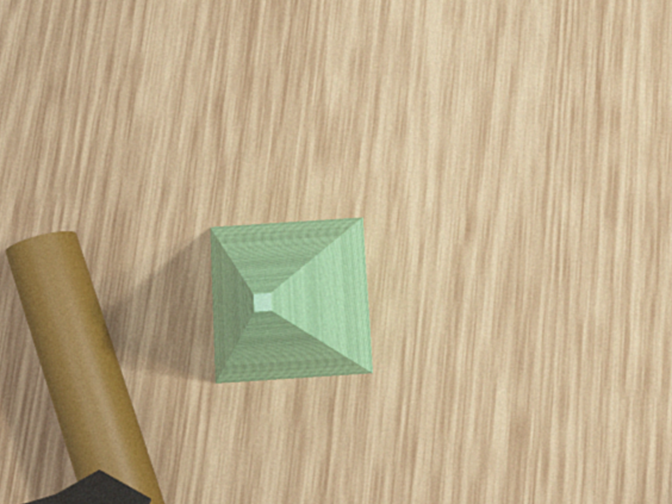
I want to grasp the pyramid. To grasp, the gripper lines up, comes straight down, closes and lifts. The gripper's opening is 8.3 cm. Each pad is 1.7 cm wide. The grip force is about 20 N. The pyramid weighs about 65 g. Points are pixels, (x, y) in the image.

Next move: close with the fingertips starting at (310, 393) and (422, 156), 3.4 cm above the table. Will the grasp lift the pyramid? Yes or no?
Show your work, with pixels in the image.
Way in: clear.
The fingers overlap it by 0.6 cm from their tips.
They only catch its edge, so the first finger pushes it aside.
Answer: No
